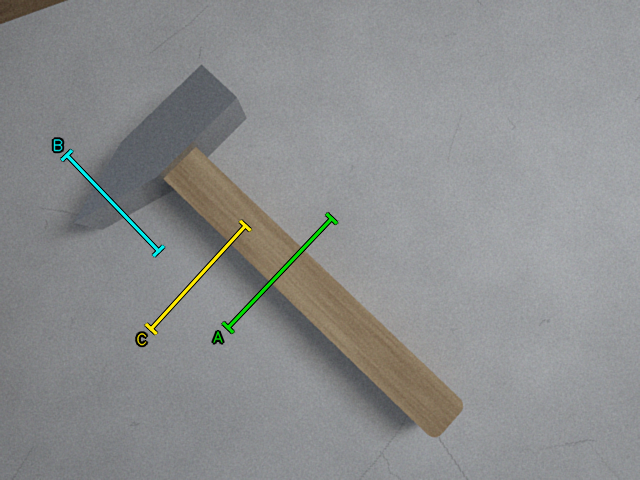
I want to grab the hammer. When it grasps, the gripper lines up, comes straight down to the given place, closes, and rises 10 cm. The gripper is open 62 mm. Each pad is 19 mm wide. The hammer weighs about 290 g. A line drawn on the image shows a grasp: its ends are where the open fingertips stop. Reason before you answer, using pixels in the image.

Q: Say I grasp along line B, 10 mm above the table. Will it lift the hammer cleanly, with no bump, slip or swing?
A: Open fingertips: (66, 155) and (158, 251)
Way in: clear.
The fingers overlap it by 12 mm from their tips.
Width at the pads: 13 mm
Once gripped, the pads press on it about 15° from head-on.
Weight: about 290 g
Center of mass: (186, 160), 37 mm horizontally from the middle of where it's gripped
The pads can hold that.
Answer: Yes
